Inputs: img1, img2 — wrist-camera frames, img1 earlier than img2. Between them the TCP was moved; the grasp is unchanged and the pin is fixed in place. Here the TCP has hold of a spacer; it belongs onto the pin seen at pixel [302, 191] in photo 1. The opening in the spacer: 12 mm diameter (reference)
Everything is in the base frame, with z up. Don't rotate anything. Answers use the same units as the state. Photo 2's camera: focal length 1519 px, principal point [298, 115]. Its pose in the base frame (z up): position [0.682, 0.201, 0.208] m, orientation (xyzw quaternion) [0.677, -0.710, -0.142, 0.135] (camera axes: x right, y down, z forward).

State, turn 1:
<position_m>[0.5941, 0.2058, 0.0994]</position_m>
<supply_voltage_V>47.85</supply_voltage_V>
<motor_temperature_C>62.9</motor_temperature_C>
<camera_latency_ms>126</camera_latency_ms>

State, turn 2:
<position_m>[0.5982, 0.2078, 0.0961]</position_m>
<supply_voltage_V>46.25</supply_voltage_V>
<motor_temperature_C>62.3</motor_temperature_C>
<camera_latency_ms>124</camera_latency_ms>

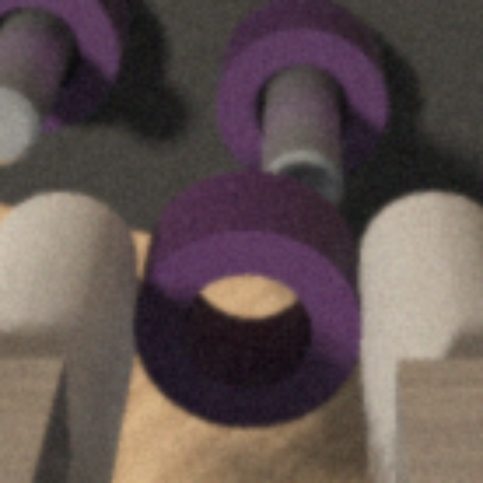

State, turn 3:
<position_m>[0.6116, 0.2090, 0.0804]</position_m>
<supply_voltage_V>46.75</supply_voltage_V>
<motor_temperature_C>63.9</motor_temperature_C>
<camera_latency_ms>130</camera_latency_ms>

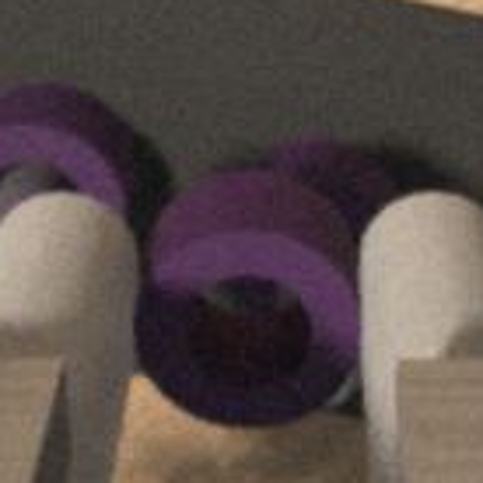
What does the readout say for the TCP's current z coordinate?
0.0804
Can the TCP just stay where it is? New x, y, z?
[0.6116, 0.2090, 0.0804]
